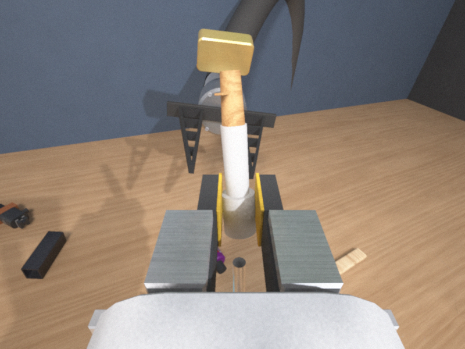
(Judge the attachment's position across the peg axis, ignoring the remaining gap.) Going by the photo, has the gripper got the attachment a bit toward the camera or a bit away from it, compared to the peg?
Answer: A bit away from the camera, 10.1 mm.
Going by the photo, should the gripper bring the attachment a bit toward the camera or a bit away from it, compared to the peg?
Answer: A bit toward the camera, 10.1 mm.
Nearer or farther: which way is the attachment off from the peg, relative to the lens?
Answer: Farther
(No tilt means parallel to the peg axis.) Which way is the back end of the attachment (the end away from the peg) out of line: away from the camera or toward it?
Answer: Away from the camera
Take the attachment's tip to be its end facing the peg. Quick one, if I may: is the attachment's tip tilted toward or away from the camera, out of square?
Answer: Toward
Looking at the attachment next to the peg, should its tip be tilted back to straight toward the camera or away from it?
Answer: Its tip should be tilted back away from the camera.
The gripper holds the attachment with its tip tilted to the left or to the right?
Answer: The tip is tilted to the right.
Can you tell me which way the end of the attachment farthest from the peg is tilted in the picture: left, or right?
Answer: Left
